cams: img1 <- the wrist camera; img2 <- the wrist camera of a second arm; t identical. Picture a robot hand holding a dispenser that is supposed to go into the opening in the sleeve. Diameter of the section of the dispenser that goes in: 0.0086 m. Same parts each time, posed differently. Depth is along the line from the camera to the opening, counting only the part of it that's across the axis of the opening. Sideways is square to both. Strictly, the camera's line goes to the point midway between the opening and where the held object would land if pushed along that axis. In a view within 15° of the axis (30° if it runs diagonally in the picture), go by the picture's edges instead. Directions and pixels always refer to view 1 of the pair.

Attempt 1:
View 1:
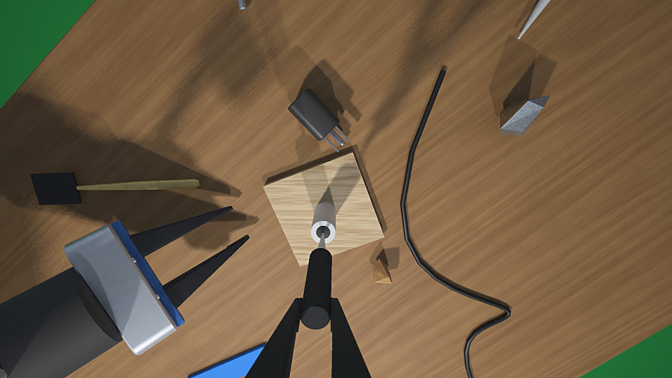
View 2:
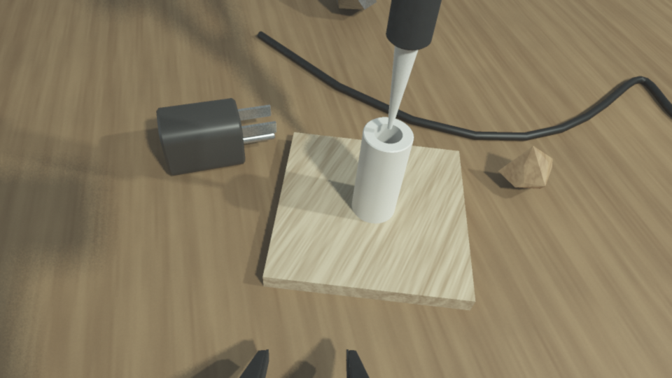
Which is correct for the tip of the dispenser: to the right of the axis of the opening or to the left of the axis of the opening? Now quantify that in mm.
0.0 mm
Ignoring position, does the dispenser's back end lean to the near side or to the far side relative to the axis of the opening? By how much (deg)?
0°
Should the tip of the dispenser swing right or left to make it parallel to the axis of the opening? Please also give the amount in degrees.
0°

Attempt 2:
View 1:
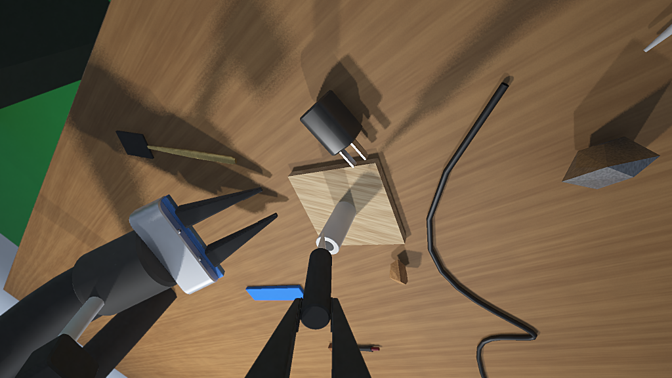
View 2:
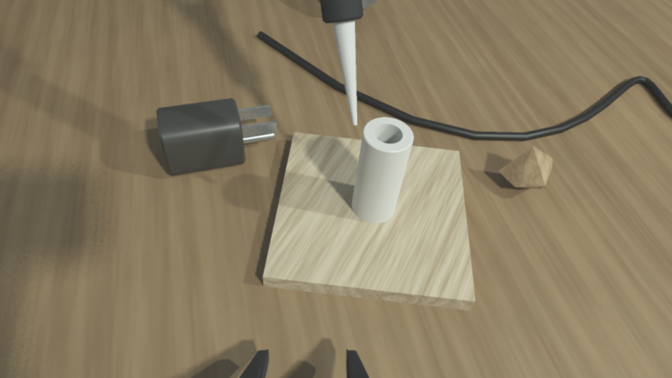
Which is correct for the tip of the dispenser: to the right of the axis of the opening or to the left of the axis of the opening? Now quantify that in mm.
7.6 mm left
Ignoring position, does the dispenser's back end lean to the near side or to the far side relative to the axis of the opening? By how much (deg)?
29° to the near side
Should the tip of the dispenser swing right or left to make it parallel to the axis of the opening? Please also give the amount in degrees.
10° right

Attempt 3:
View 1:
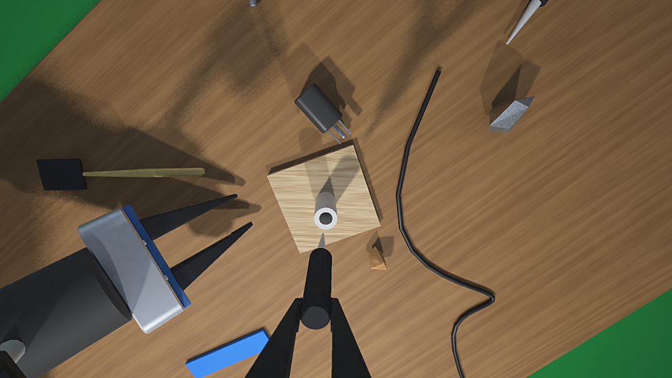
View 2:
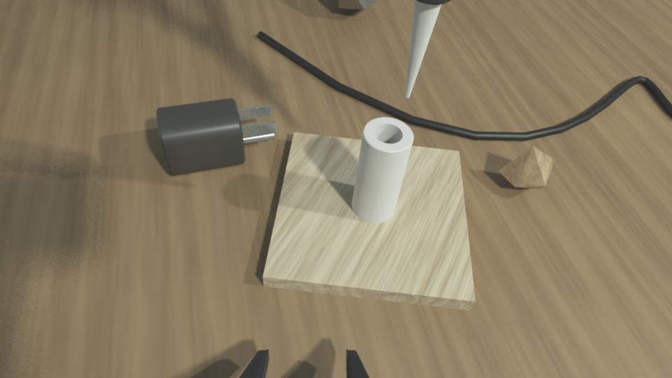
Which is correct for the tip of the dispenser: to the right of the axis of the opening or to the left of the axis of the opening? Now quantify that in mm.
2.5 mm left
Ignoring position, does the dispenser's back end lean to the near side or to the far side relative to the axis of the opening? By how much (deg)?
0°
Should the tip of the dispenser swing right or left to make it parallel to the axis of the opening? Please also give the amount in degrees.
2° left

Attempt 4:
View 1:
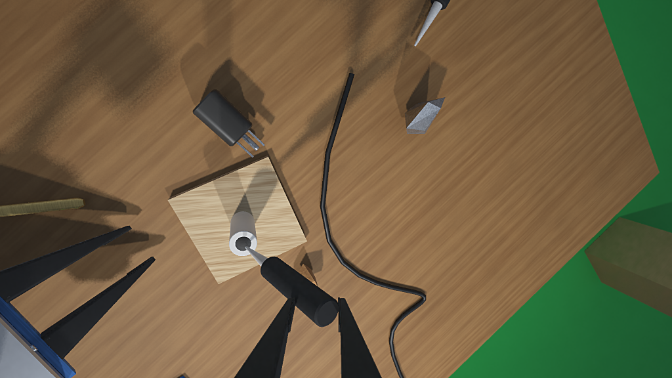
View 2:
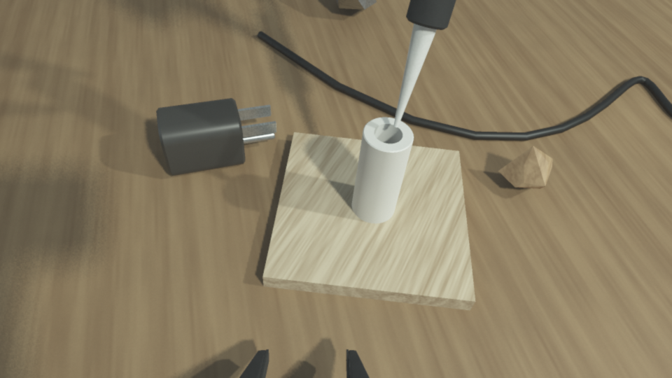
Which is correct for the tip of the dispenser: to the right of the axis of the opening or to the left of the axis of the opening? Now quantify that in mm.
2.0 mm right
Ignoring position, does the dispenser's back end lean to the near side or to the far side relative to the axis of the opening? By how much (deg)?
2° to the near side
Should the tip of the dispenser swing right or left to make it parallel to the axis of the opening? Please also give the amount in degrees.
22° right
